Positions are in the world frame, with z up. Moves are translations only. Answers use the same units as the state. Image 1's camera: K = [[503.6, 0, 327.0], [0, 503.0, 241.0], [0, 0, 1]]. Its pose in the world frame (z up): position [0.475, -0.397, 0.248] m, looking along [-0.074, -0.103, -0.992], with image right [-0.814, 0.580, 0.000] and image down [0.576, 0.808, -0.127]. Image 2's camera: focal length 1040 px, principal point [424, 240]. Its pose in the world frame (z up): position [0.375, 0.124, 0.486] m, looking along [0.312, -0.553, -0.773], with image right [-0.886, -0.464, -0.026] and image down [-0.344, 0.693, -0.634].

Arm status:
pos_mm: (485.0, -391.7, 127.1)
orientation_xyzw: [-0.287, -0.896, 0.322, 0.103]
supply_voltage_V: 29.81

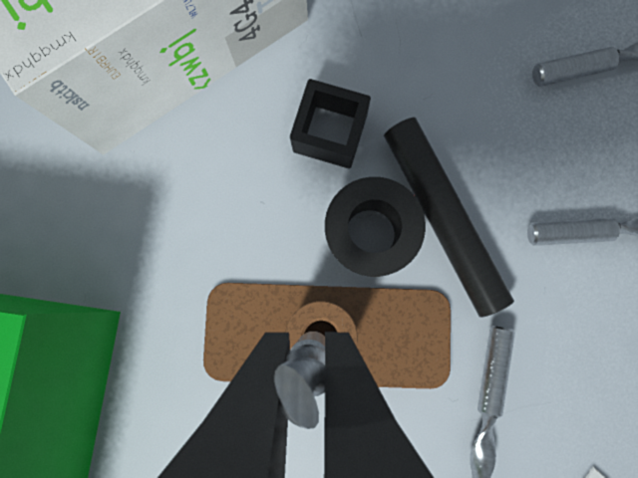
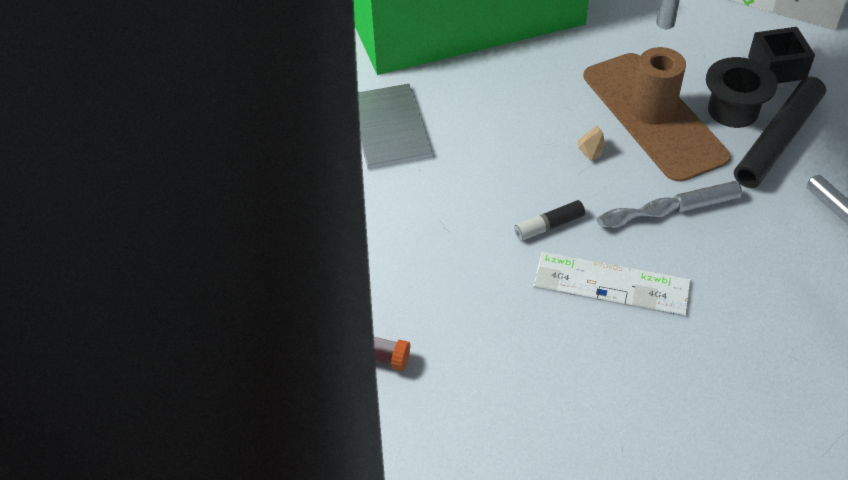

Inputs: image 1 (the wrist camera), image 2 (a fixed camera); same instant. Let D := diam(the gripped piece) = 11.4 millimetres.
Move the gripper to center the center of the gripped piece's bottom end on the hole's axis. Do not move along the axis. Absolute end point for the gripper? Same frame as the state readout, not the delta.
(482.2, -391.6, 127.1)
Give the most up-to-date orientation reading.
[-0.287, -0.896, 0.322, 0.103]
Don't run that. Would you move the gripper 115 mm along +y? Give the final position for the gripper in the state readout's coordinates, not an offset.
(485.0, -276.7, 127.1)
